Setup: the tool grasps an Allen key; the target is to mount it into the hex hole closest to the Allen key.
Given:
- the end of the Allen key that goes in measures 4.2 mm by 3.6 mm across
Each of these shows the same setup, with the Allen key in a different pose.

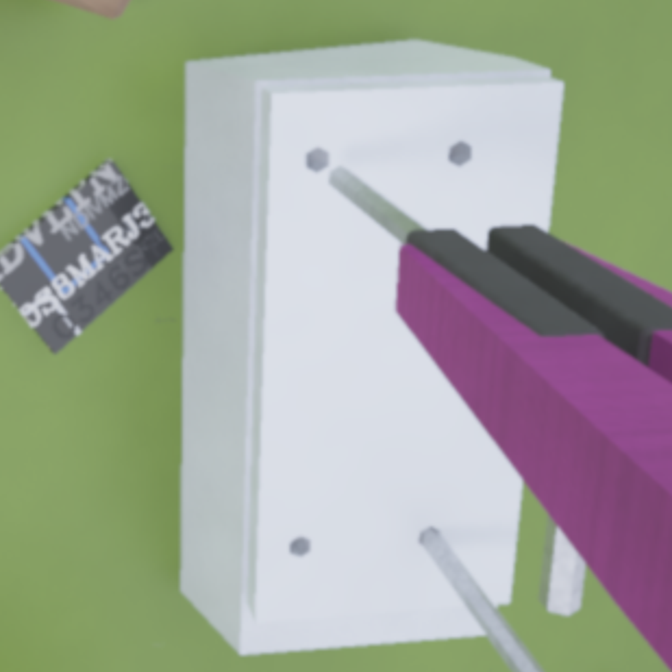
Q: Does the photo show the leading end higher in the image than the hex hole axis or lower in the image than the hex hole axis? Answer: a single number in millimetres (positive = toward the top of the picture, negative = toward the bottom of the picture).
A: 0.0
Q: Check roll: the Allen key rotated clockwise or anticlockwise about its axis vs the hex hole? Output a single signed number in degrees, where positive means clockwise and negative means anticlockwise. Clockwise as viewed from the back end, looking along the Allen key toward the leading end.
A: 0
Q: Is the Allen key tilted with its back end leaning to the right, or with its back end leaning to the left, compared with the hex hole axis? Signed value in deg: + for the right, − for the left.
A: 0
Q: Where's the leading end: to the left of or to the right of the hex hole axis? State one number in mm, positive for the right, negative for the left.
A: 0.0
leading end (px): [339, 177]
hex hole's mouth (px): [317, 160]
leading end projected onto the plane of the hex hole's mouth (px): [317, 160]

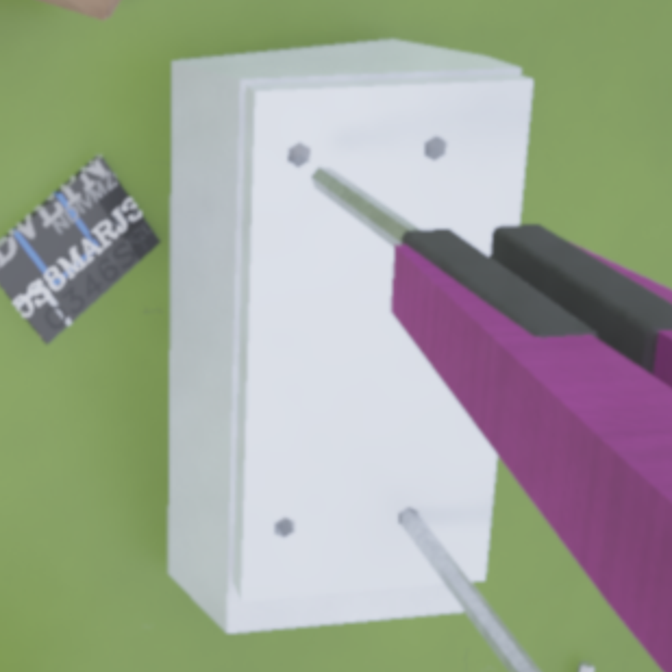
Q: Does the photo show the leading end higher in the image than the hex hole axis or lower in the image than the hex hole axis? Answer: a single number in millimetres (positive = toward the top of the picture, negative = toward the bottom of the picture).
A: 1.3
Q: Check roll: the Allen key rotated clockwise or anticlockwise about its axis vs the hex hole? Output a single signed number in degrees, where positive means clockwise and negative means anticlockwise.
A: -21
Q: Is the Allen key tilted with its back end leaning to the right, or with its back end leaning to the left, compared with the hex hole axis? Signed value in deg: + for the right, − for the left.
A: 1
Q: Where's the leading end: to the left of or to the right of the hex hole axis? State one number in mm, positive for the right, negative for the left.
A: -2.8
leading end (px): [321, 177]
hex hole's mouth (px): [299, 155]
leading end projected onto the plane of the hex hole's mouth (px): [284, 148]

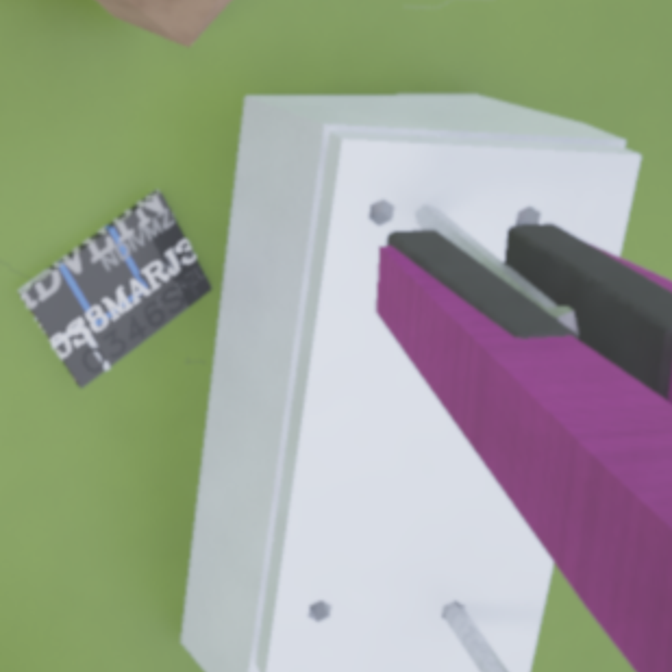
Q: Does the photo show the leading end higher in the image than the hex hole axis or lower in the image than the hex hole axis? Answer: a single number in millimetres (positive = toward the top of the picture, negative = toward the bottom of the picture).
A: -0.3
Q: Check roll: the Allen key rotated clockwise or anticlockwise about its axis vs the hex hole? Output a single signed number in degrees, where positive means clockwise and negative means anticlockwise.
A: -19
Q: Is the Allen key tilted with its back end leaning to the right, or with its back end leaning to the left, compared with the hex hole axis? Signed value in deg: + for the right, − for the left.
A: -13
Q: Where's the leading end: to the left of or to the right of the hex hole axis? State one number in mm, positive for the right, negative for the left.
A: 7.2
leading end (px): [426, 215]
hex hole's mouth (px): [381, 212]
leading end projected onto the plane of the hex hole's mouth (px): [422, 213]
